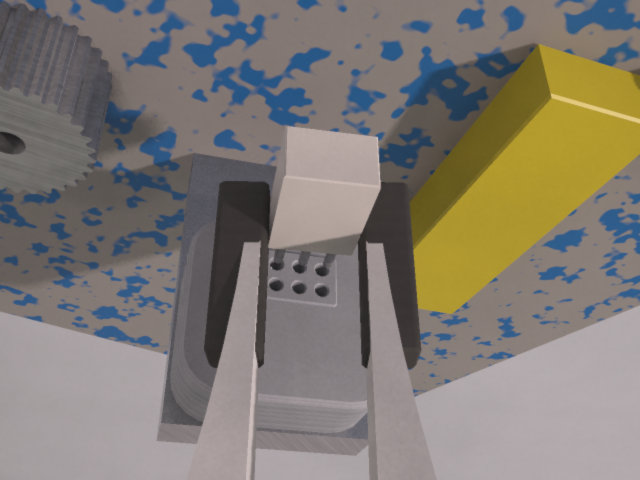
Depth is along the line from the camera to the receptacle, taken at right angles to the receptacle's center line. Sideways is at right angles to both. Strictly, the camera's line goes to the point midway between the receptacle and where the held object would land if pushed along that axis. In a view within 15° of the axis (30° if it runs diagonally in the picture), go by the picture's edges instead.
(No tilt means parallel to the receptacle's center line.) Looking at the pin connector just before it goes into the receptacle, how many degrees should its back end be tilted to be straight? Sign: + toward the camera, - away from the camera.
-2°
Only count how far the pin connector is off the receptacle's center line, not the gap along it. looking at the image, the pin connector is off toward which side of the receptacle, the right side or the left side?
the left side
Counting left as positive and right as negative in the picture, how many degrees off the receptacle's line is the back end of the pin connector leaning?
4°
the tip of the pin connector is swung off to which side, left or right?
right
